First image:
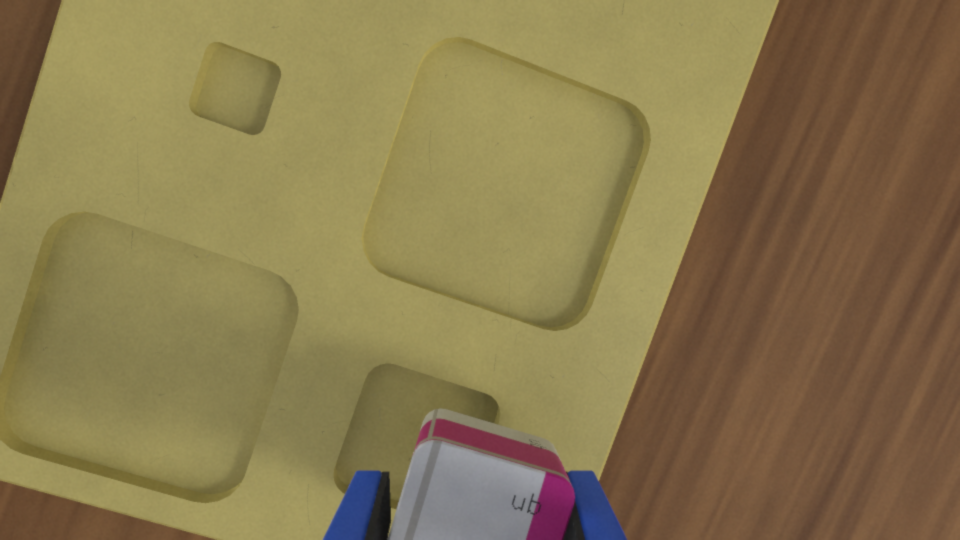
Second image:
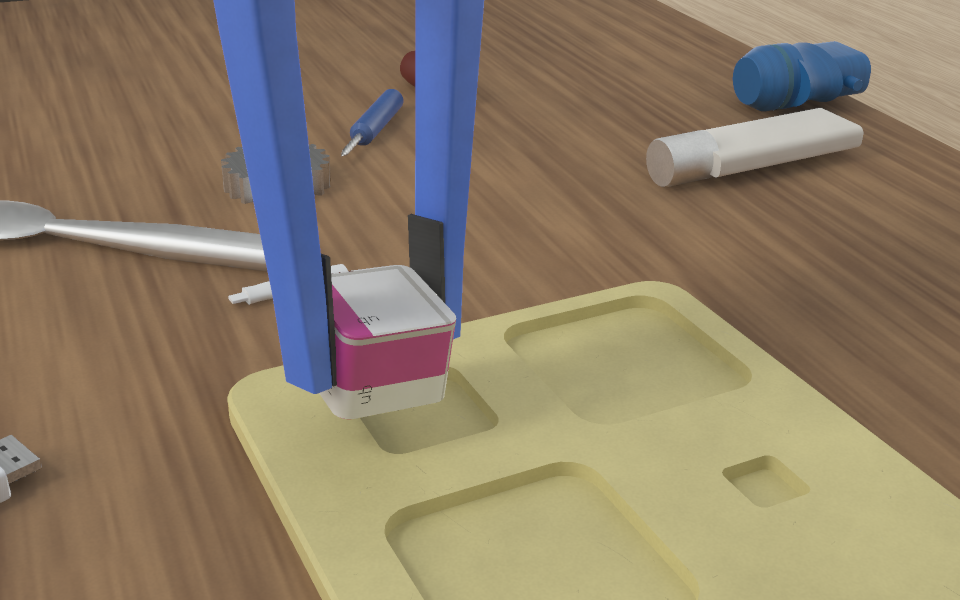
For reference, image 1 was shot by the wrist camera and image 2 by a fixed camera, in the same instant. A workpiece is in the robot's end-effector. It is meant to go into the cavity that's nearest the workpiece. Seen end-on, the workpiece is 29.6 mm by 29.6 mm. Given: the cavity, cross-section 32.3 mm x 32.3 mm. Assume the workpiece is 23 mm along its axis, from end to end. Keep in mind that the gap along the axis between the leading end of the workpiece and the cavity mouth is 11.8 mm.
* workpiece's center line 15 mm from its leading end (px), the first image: (475,519)
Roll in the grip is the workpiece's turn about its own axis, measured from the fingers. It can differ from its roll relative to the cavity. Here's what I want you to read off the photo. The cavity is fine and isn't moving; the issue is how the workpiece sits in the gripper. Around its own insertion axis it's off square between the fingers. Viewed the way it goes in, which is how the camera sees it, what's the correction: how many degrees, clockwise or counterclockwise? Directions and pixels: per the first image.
17 degrees counterclockwise
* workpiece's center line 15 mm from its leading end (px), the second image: (376,327)
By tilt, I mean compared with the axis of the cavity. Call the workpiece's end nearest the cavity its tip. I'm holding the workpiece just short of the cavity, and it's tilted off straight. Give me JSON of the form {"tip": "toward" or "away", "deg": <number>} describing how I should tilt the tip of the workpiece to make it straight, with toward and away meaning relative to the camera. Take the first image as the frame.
{"tip": "toward", "deg": 5}
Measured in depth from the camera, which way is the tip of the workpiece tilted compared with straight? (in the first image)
Away from the camera
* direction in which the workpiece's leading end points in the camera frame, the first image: [0.00, -0.01, 1.00]
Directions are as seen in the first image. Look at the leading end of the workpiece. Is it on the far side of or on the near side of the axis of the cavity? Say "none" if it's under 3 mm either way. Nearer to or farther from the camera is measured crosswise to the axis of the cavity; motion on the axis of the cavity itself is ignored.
far side
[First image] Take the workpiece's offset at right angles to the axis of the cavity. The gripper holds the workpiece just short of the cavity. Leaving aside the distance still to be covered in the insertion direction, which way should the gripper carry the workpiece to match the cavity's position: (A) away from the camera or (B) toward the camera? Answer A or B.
B
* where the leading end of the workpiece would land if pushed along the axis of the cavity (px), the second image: (371,417)
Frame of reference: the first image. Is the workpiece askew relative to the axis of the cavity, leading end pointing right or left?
right
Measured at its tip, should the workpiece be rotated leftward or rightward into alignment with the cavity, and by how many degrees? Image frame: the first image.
Leftward, 5°
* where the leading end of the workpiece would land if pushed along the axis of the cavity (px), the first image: (470,466)
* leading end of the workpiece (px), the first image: (475,489)
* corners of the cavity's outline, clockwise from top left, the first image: (372,357), (506,400), (460,528), (327,489)
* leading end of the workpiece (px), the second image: (370,378)
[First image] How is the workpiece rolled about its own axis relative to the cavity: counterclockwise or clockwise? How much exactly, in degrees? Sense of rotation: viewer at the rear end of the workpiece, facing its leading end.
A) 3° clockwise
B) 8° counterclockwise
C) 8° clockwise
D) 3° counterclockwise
D
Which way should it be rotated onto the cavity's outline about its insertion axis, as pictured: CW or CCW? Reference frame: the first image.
CW
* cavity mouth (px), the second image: (421,407)
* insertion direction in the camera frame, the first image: [-0.09, -0.10, 0.99]
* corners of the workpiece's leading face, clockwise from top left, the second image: (292,356), (398,339), (449,401), (338,423)
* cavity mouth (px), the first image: (417,444)
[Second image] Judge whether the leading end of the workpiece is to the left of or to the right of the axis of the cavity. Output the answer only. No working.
left
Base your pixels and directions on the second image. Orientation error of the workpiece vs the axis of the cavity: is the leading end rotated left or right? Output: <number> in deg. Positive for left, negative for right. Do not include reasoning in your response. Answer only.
+7
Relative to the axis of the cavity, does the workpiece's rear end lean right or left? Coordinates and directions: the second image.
right
